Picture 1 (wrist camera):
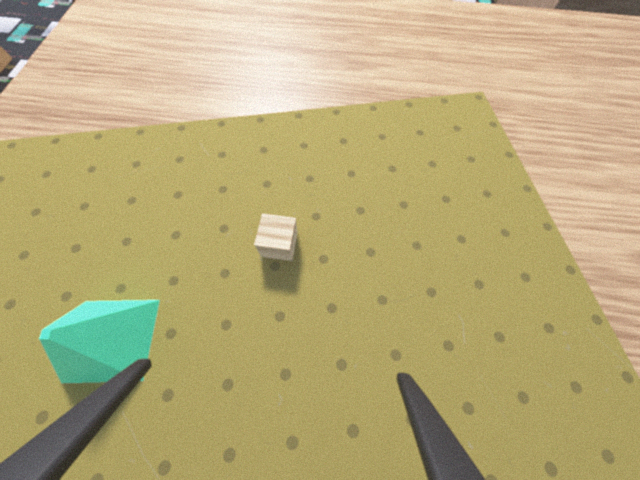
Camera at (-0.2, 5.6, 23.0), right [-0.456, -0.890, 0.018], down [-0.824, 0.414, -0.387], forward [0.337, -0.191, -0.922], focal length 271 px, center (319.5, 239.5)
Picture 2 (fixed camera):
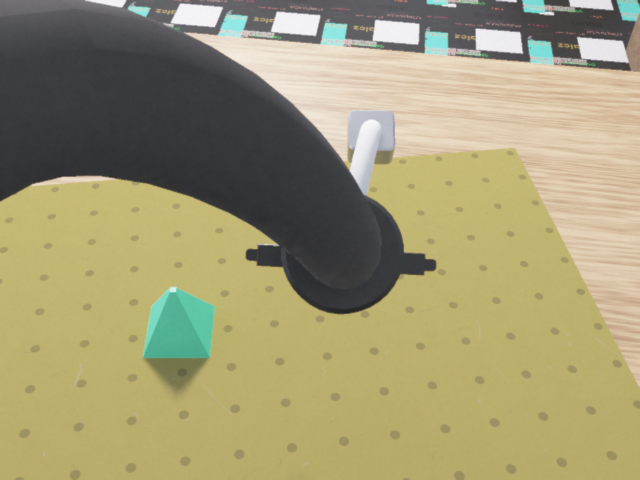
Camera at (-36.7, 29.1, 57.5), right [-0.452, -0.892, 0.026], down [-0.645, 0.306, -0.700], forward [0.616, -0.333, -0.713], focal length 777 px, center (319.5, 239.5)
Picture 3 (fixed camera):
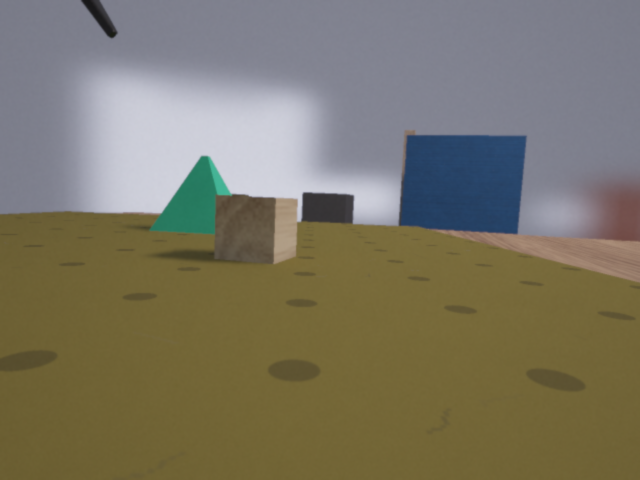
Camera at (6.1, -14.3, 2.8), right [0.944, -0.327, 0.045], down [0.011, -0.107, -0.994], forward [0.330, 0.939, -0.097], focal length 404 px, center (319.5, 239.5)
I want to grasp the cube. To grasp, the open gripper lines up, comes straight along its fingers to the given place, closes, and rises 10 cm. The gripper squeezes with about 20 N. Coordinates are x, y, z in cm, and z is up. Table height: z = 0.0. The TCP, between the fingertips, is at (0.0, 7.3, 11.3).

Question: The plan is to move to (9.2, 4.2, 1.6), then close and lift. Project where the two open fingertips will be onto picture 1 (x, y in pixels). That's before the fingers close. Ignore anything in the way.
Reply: (224, 237) and (336, 242)

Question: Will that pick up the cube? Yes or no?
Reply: Yes
